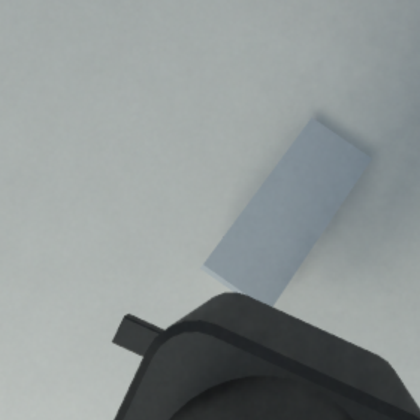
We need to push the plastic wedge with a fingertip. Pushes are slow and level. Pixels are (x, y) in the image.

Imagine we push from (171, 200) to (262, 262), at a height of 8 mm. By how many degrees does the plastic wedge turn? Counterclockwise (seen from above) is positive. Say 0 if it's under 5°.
38
